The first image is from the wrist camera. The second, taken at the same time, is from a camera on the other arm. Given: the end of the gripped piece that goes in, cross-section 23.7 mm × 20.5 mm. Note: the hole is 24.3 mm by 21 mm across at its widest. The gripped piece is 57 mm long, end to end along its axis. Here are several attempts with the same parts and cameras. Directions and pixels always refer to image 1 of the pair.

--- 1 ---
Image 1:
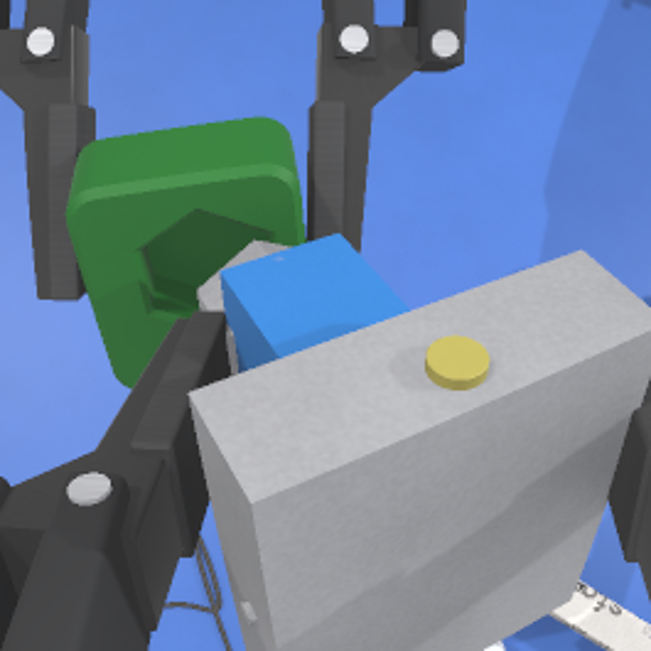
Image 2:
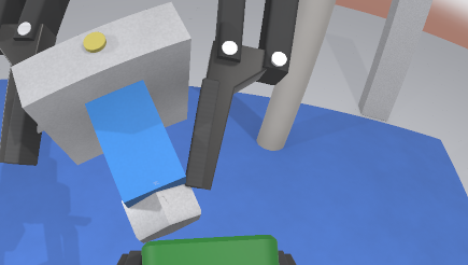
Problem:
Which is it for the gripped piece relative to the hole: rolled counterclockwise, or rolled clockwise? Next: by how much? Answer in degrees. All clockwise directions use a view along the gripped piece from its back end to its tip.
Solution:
clockwise, 3°
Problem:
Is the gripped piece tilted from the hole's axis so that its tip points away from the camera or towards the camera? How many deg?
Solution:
away, 2°
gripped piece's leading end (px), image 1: (259, 297)

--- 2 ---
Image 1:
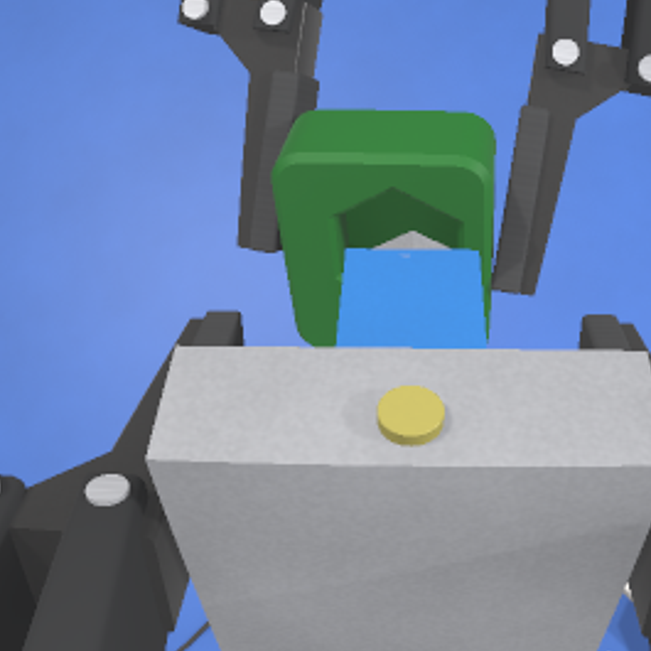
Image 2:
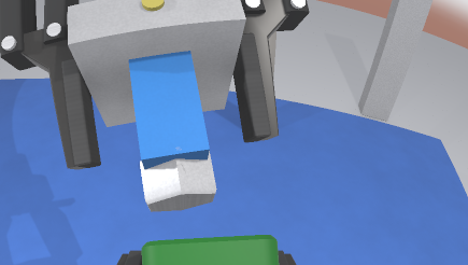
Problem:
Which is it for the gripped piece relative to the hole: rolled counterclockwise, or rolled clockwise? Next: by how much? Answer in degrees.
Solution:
clockwise, 3°
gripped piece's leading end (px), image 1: (412, 287)

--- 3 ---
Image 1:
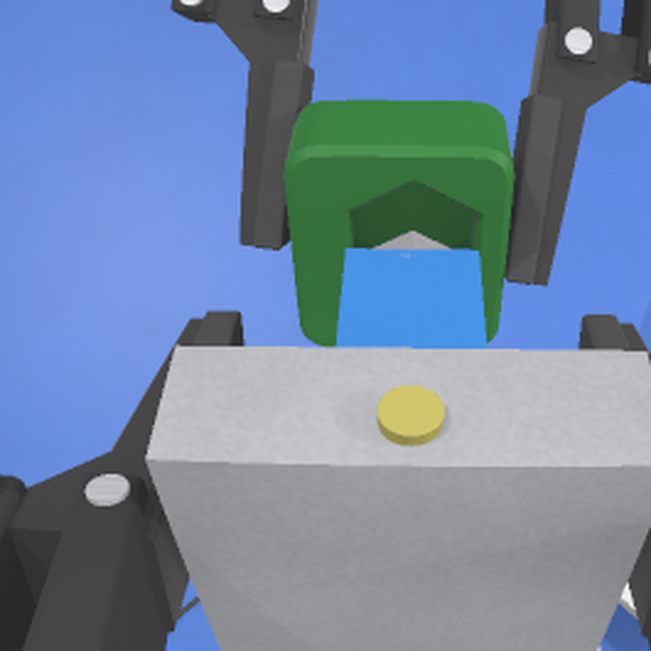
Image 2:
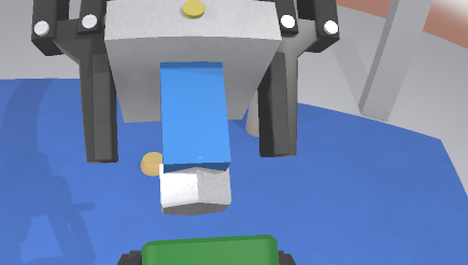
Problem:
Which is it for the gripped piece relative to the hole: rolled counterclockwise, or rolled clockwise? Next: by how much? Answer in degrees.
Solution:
0°
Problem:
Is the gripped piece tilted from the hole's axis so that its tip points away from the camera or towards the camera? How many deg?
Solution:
0°
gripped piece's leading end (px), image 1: (412, 287)

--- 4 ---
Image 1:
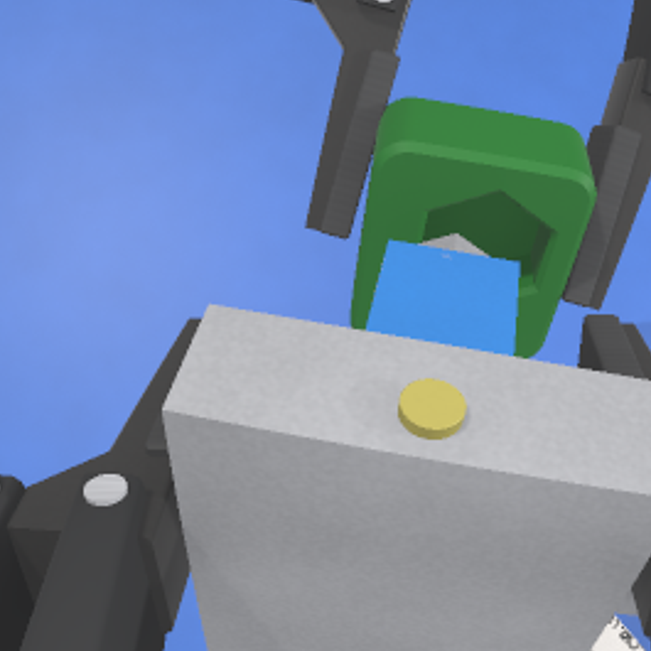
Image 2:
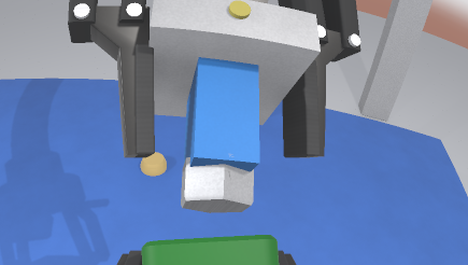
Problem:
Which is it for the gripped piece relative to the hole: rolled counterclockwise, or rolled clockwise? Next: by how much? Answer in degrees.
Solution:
counterclockwise, 3°
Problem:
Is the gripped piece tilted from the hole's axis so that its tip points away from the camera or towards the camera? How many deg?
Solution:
away, 1°
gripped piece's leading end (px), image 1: (446, 289)

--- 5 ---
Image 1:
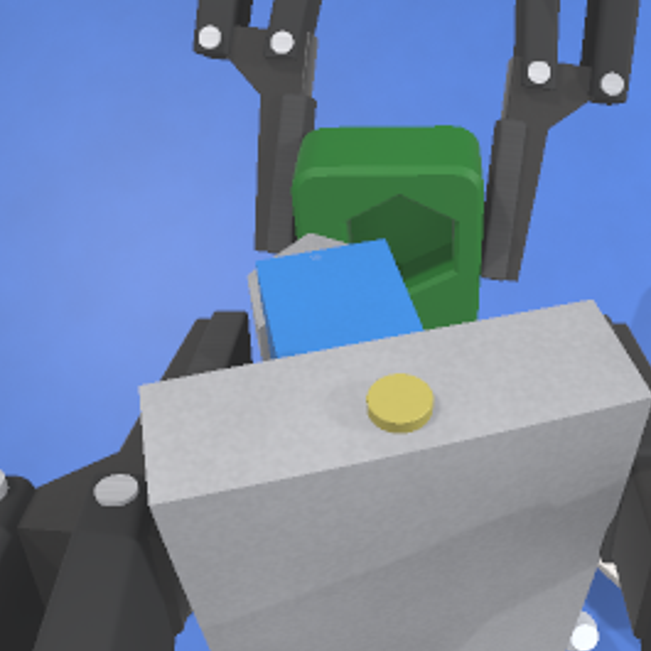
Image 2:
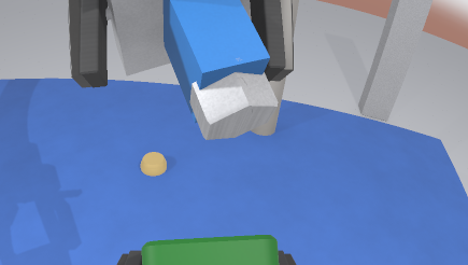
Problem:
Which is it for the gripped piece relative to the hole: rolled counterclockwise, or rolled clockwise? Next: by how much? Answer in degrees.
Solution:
clockwise, 1°
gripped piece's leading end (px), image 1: (314, 289)

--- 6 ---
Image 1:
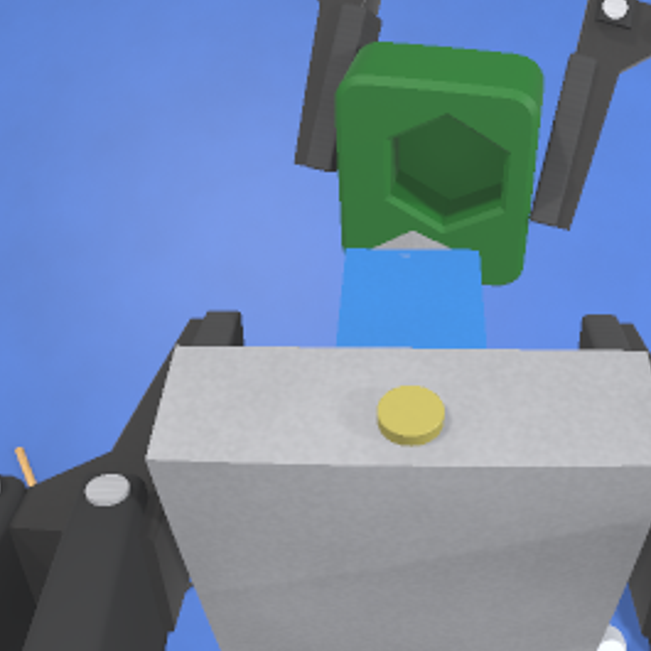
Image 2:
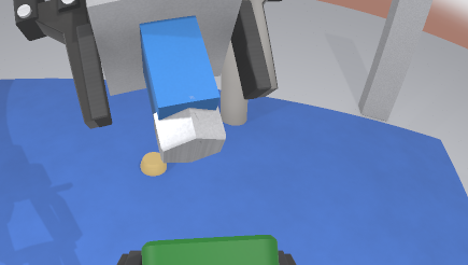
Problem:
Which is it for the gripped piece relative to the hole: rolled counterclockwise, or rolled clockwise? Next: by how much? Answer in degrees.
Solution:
0°
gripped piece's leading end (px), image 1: (412, 287)
